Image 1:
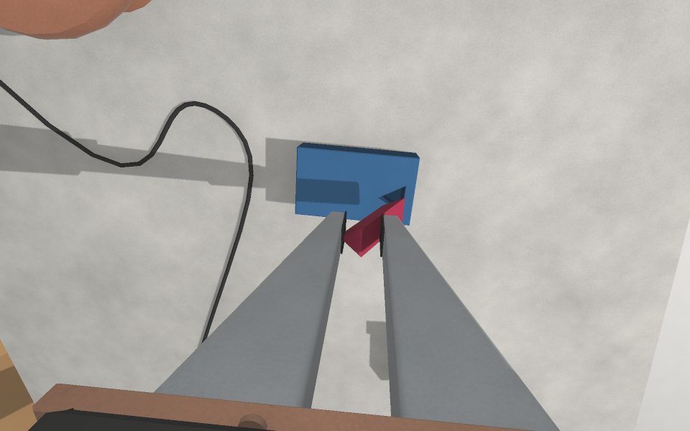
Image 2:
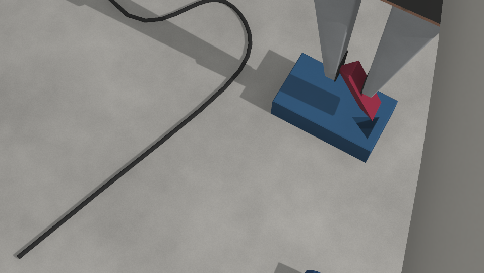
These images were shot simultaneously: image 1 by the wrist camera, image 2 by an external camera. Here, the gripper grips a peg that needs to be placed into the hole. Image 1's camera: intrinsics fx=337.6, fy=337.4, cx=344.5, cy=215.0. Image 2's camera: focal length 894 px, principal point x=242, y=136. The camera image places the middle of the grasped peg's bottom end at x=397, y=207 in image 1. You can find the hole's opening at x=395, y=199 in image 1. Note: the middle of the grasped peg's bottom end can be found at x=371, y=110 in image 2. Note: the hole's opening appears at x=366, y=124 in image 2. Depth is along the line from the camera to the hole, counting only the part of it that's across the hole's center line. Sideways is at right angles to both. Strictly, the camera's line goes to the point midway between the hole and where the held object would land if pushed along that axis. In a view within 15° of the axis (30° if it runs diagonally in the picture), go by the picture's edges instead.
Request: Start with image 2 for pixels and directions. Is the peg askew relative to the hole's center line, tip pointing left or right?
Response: Right

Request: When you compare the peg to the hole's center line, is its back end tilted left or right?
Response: Left

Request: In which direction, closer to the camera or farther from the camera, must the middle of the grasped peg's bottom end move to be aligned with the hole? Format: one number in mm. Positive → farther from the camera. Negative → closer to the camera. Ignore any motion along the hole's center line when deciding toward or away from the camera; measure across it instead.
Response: -0.9

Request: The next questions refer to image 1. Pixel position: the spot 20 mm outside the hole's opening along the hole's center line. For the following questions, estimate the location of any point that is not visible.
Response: x=397, y=209

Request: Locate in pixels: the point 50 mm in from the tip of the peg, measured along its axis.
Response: x=354, y=240

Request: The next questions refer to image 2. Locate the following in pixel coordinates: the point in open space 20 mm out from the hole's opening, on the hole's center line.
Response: x=371, y=111

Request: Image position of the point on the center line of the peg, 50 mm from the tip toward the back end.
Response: x=348, y=69

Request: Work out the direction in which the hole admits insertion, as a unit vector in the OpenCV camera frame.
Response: [-0.04, 0.40, 0.91]

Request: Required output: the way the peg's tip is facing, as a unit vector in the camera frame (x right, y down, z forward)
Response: [0.41, 0.50, 0.76]

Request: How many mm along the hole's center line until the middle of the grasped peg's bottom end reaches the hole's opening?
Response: 19.6 mm

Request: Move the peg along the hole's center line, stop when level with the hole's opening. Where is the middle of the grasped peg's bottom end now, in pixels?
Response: x=366, y=123

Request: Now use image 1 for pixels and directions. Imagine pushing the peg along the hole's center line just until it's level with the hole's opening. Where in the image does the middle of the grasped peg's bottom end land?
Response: x=395, y=198
